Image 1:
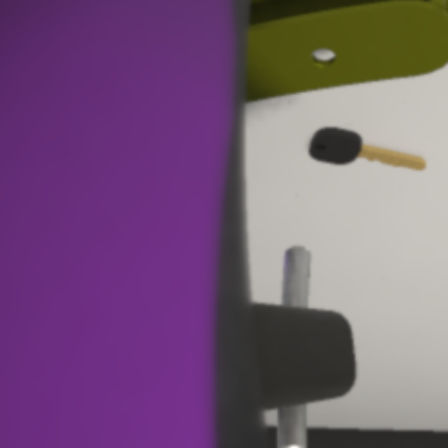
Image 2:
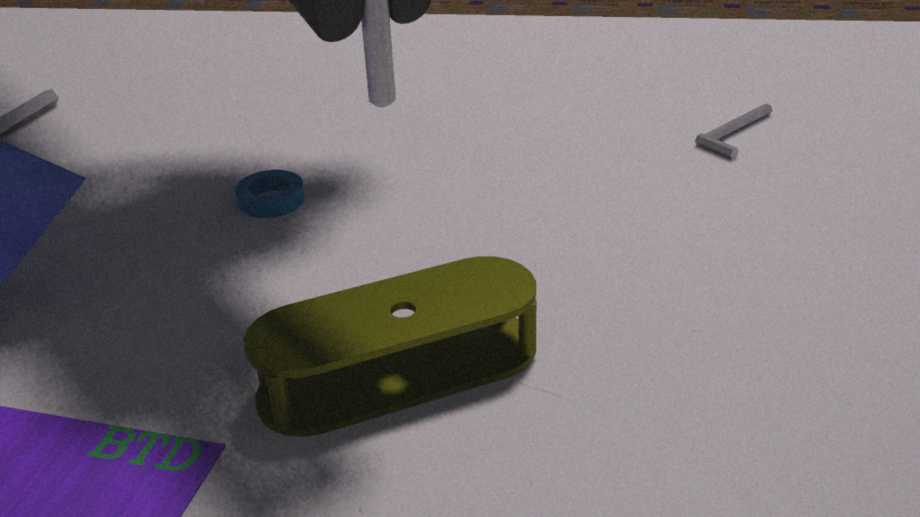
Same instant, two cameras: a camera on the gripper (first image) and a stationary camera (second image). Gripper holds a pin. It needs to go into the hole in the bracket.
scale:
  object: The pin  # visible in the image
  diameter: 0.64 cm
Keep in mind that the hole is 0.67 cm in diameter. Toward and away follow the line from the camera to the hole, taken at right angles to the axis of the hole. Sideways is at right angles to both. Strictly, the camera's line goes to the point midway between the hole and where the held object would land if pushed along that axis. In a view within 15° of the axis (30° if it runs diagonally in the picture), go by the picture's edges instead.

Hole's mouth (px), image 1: (323, 57)
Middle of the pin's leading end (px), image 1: (298, 249)
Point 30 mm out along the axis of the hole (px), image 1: (310, 143)
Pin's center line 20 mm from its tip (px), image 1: (293, 330)
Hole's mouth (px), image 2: (402, 309)
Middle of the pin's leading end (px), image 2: (382, 103)
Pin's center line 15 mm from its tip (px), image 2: (377, 42)
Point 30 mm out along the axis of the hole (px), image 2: (394, 214)
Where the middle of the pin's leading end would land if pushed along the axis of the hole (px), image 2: (400, 309)
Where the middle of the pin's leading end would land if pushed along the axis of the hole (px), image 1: (321, 57)
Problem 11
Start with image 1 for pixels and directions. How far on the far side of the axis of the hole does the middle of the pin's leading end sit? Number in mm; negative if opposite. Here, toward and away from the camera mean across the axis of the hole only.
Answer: 0.0
